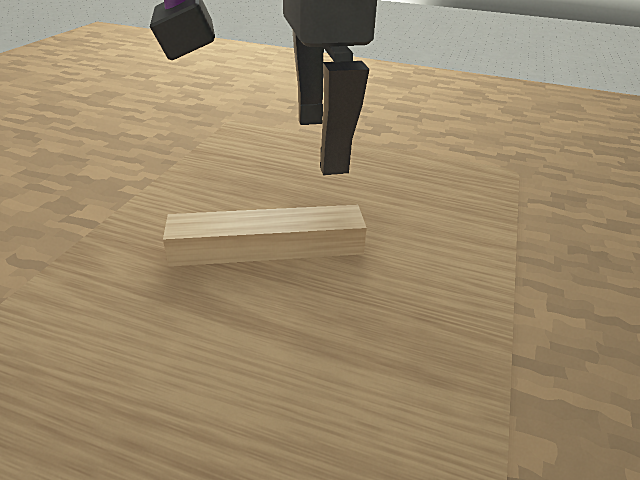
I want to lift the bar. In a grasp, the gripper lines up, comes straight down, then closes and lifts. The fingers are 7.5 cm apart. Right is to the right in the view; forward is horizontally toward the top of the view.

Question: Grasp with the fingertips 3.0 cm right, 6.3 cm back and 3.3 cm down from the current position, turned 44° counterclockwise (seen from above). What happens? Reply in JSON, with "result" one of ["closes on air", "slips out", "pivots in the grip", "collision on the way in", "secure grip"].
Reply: {"result": "slips out"}
